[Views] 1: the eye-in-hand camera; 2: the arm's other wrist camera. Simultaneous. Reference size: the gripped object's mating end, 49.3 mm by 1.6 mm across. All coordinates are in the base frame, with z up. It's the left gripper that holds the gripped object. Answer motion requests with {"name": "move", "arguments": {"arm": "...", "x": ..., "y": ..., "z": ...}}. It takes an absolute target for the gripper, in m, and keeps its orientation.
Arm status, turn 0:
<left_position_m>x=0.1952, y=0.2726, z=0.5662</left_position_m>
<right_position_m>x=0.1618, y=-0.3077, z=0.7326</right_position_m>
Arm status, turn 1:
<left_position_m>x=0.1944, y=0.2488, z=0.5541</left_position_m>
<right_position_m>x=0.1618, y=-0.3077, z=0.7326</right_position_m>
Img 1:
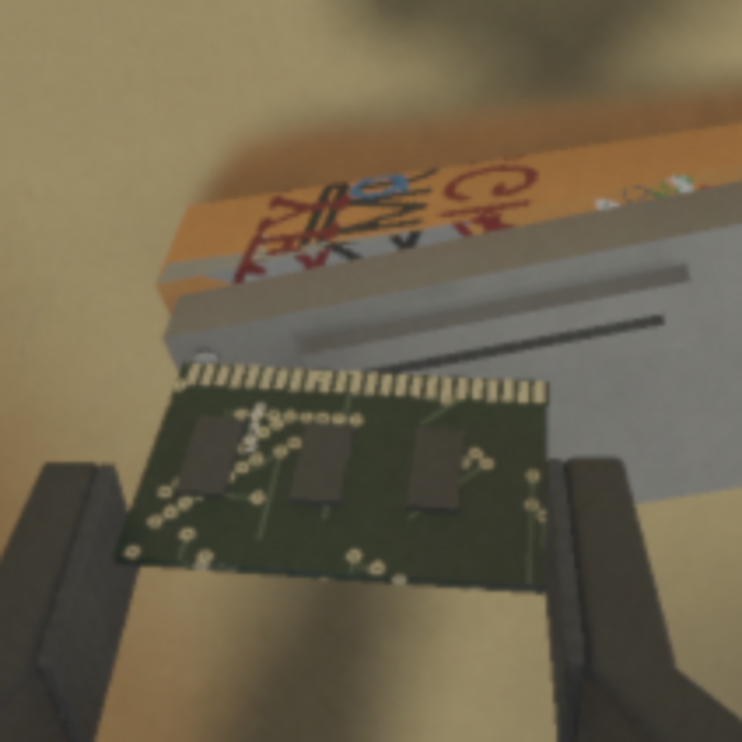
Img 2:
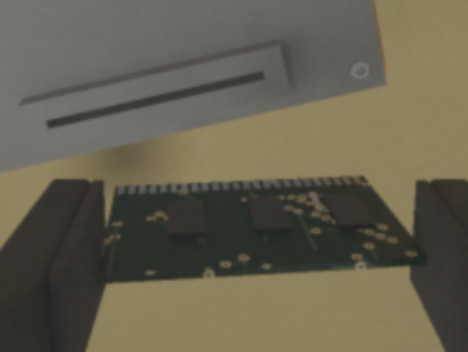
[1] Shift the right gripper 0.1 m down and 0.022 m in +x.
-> {"name": "move", "arguments": {"arm": "right", "x": 0.1838, "y": -0.3077, "z": 0.6326}}
